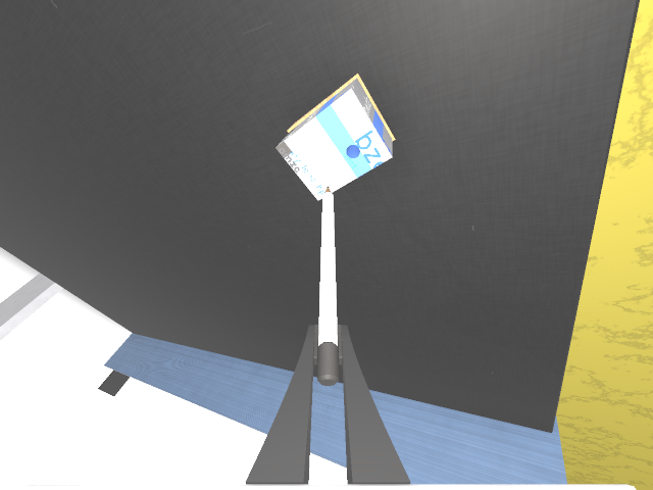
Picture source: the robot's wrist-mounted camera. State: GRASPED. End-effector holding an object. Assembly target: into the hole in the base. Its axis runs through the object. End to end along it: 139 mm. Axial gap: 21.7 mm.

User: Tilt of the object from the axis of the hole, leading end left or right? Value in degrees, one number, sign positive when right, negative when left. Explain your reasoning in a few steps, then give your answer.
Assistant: Leading end at [328, 186]
50 mm back along its center line: [328, 227]
If it were straight, that would be at [313, 226]
The difference has a component of 14.2 px right
At about 1.69 px/mm, that's 14.2 / 1.69 = 8.4 mm
Its back end leans asin(8.4 / 50) = 10° that way, so its leading end points left
Final answer: -10

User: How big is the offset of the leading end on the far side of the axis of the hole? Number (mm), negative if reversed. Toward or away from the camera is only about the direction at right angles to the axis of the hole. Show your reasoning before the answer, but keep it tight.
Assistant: Leading end at [328, 186], hole at [353, 151]
Gap along the axis ≈ 21.7 mm
Pushed straight in, it lands at [332, 173]
Its miss has a component of 27.3 px away from the camera
Scale that way ≈ 1.25 px/mm
Offset = 27.3 / 1.25 = 21.8 mm
Final answer: 21.8

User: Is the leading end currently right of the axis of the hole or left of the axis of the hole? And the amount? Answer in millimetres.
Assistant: 9.6 mm left

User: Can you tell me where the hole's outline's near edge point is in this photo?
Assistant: [355, 145]

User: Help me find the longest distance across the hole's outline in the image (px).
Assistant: 14

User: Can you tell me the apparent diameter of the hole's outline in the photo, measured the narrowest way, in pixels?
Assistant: 14

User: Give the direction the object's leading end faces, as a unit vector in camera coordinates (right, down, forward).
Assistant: [0.00, -0.65, 0.76]

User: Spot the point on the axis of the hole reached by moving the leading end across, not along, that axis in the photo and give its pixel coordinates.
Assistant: [349, 163]

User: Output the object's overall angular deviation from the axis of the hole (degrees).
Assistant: 10
